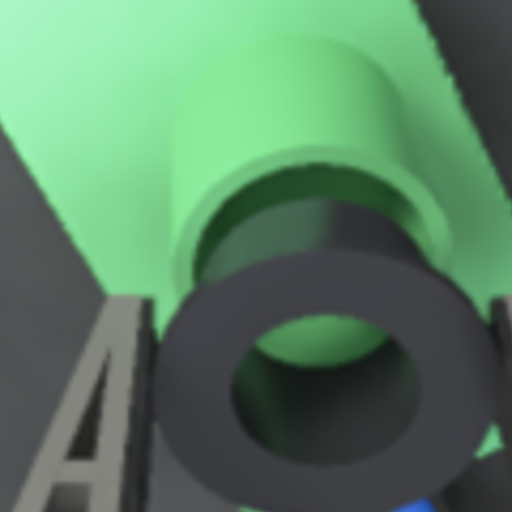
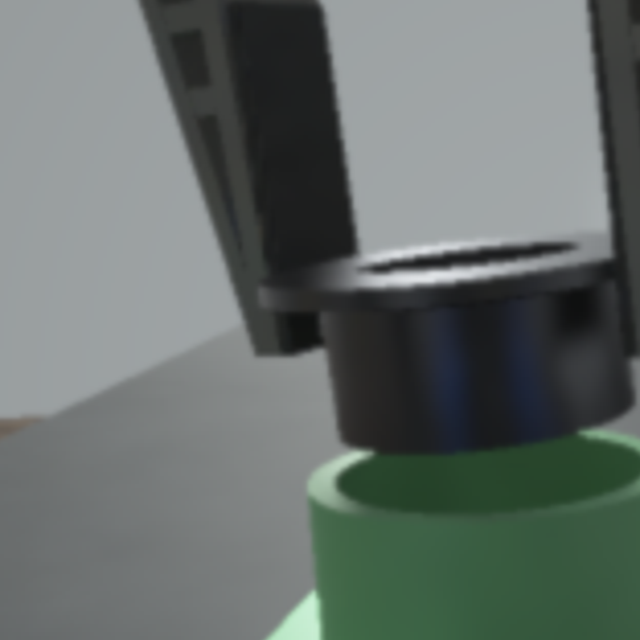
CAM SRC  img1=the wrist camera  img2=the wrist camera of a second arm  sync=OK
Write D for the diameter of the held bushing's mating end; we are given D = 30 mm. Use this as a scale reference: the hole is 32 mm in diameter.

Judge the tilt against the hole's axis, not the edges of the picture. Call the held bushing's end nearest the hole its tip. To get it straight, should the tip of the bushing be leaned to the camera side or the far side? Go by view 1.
Lean it 2° to the far side.
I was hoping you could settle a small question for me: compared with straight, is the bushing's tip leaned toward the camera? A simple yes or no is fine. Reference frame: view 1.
Yes
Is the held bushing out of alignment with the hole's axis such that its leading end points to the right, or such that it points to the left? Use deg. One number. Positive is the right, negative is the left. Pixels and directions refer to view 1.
4
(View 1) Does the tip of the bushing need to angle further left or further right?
Further left
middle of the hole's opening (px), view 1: (313, 267)
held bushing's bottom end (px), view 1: (318, 297)
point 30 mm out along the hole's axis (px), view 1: (343, 442)
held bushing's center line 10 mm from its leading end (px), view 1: (322, 354)
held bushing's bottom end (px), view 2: (489, 416)
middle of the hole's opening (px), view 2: (493, 468)
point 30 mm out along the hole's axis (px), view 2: (476, 171)
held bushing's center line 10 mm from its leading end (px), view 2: (476, 318)
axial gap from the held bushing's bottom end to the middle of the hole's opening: 5.6 mm
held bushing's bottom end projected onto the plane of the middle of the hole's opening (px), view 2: (492, 469)
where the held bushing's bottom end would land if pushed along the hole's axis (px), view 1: (313, 269)
